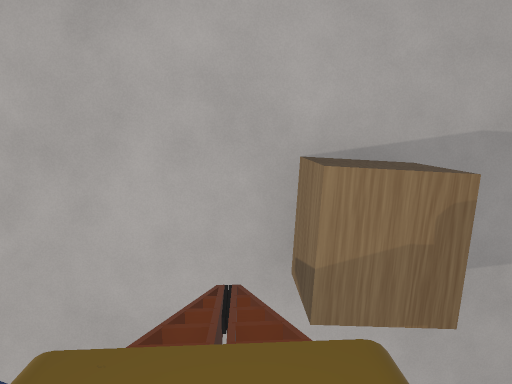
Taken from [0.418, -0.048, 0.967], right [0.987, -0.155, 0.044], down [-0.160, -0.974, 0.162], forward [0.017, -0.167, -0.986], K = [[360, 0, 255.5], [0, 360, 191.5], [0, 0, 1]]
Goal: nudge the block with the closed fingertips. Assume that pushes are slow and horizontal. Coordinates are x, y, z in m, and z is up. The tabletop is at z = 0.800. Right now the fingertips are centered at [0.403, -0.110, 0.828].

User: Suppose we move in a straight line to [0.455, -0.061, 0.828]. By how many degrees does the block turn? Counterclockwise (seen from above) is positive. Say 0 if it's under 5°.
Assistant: -28

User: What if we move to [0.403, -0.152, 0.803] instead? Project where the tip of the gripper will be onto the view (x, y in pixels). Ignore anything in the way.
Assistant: [244, 348]

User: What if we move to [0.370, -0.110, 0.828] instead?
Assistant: [150, 304]

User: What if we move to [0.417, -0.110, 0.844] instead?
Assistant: [266, 304]

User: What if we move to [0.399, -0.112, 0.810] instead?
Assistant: [222, 280]

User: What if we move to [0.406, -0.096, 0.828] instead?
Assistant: [231, 257]

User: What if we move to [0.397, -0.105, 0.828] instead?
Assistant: [211, 282]
